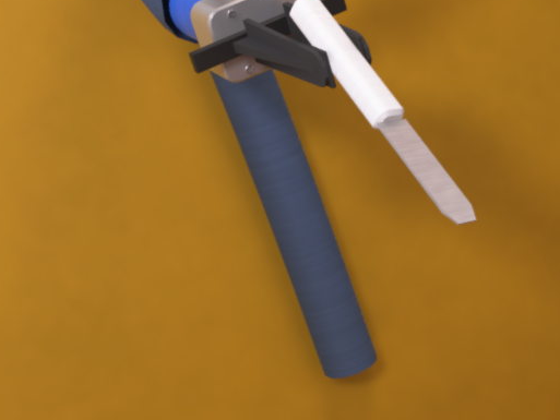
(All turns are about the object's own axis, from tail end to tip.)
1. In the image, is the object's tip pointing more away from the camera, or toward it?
toward
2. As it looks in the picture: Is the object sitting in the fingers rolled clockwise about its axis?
yes
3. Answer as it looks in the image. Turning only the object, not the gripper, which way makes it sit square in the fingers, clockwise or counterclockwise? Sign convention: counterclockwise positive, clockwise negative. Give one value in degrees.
26
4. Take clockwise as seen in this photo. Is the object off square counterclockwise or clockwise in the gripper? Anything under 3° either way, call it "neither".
clockwise
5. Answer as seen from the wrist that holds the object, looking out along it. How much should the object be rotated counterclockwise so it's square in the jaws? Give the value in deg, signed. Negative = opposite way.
-26
